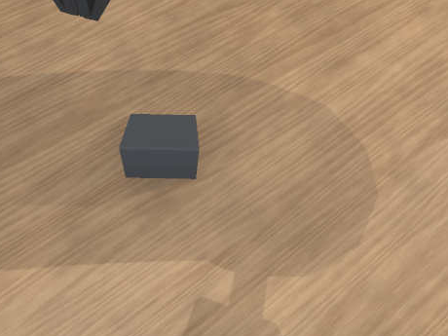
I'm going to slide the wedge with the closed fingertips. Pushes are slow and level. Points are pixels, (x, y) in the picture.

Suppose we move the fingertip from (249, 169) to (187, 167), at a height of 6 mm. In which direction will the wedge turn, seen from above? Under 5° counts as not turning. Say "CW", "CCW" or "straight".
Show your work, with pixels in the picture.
In the picture, it goes mostly left.
The center of mass is at (161, 145). Projected to the push's height, it's at (161, 151).
The push's line passes below the center of mass.
Pushing left, below the center of mass, turns it clockwise.
Answer: CW
